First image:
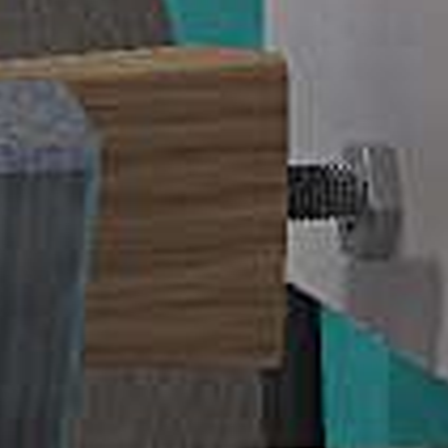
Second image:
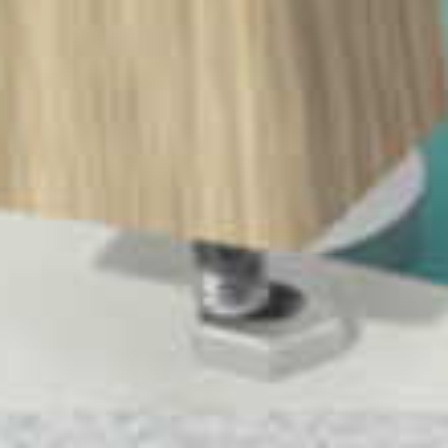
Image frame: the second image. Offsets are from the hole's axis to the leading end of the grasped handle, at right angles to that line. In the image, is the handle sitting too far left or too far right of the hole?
Left
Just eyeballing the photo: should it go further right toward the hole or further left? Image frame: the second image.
It should go further right.
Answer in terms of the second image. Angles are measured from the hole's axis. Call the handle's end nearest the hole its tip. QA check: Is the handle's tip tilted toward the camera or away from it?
The tip is tilted 3.6° toward the camera.
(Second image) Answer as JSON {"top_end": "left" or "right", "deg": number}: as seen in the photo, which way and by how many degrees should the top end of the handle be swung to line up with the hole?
{"top_end": "right", "deg": 4.2}
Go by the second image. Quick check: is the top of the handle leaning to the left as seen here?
Yes.
